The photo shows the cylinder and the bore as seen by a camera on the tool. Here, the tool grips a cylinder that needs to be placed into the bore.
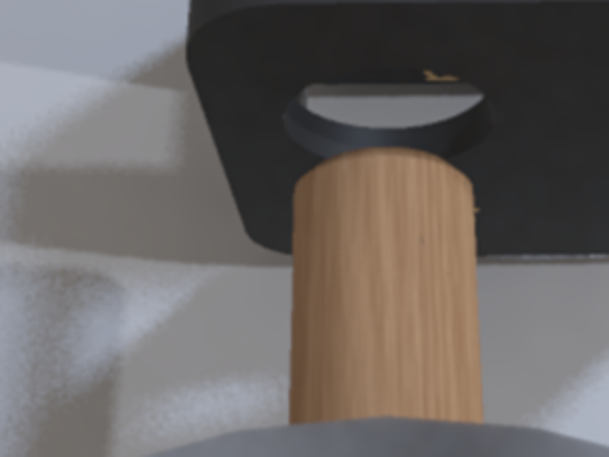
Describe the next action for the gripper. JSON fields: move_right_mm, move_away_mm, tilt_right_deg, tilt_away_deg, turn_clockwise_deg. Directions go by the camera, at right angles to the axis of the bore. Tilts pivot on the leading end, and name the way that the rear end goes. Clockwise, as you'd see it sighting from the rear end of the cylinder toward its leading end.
{"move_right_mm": 0.8, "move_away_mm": -1.1, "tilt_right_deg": 0, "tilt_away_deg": 0, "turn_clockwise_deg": 0}
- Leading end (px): [383, 177]
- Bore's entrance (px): [389, 122]
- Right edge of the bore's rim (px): [495, 121]
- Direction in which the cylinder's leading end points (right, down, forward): [-0.01, -0.91, 0.40]
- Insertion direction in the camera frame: [-0.01, -0.91, 0.40]
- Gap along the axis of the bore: 6 mm
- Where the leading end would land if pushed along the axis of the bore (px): [382, 126]
